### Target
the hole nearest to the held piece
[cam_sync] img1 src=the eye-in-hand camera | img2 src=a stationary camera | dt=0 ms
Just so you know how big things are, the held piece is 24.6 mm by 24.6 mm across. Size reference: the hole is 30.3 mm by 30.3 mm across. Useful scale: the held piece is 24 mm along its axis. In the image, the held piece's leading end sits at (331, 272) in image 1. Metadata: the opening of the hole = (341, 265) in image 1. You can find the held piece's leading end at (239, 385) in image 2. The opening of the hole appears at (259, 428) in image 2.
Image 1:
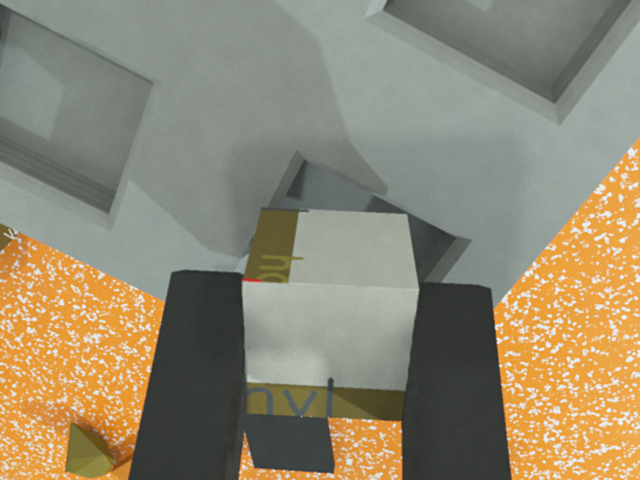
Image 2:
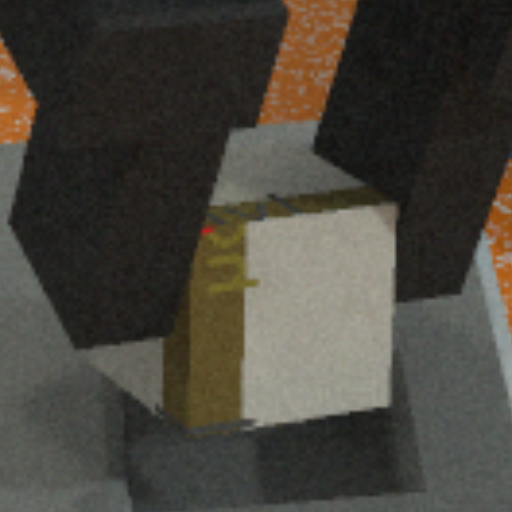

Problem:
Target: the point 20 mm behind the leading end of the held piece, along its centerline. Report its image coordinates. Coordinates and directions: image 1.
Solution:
(327, 340)
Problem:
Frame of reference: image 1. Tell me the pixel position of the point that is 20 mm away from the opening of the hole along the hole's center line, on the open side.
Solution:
(323, 335)
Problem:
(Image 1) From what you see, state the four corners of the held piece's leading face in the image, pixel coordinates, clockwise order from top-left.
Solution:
(261, 206), (406, 213), (394, 332), (262, 325)
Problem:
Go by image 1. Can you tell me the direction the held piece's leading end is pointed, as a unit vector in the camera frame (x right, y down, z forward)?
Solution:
[0.04, -0.48, 0.88]
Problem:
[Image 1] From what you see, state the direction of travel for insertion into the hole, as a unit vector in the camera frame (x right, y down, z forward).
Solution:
[0.18, -0.53, 0.83]
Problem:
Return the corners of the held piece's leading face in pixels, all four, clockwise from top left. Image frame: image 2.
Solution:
(91, 365), (286, 336), (389, 406), (187, 439)
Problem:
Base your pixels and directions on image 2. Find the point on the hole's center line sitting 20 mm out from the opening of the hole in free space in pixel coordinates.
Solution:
(248, 268)
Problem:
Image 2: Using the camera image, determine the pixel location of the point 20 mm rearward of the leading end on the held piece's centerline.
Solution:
(243, 214)
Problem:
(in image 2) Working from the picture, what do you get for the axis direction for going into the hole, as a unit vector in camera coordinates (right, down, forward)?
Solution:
[0.03, 0.88, 0.48]
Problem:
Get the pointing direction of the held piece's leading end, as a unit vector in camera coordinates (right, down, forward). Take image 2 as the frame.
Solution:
[-0.04, 0.93, 0.36]
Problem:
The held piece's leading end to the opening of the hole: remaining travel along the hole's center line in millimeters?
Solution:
5.0 mm
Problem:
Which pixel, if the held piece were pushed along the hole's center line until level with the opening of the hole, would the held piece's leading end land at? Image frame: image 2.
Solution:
(241, 424)
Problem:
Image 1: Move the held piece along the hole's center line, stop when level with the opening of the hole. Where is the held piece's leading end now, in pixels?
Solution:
(335, 256)
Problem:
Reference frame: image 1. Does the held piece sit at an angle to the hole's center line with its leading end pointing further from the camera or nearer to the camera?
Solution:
further
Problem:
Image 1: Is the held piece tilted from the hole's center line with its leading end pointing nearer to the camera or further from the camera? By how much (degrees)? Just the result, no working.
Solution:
further, 6 deg
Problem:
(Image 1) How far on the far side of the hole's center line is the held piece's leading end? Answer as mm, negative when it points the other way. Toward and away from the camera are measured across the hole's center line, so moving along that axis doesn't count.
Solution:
-1.5
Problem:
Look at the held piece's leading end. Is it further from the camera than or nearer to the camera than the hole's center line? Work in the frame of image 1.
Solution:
nearer
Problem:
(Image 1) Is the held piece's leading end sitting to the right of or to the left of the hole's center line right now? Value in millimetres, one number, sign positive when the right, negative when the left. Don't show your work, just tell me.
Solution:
-1.6
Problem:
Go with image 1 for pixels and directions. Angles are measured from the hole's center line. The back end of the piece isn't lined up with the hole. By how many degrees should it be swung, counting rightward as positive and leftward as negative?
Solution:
-7°
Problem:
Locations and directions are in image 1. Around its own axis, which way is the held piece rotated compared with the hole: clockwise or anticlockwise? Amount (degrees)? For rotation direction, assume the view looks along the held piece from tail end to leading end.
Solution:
anticlockwise, 24 deg
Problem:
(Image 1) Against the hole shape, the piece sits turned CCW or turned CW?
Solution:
CCW
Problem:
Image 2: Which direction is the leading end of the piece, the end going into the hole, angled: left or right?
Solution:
left
